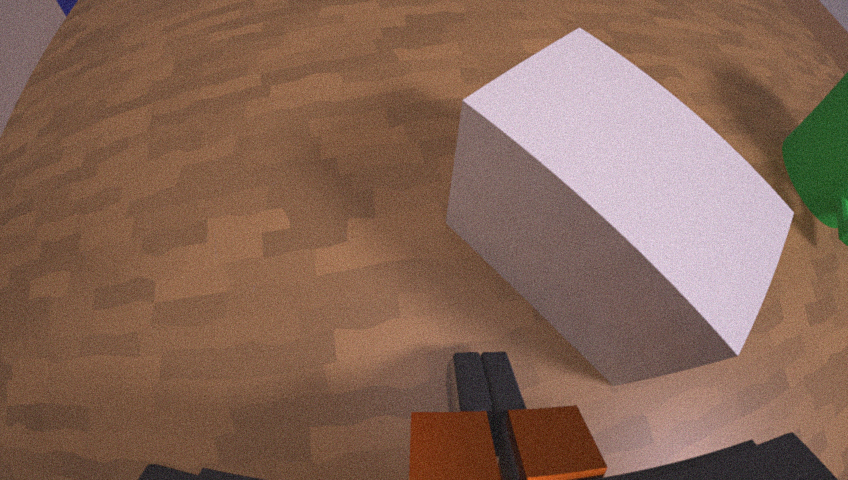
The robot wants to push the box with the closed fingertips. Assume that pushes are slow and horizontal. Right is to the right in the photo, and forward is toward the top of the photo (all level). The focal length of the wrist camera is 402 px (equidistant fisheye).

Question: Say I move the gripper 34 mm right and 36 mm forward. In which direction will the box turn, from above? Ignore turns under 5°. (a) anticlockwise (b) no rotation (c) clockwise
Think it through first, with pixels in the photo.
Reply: The push goes from [478, 375] to [563, 272].
In the photo, it goes mostly up.
The center of mass is at [609, 216]. Projected to the push's height, it's at [580, 249].
The push's line passes through the center of mass.
Pushing up, through the center of mass, slides it with almost no turn.
Answer: b
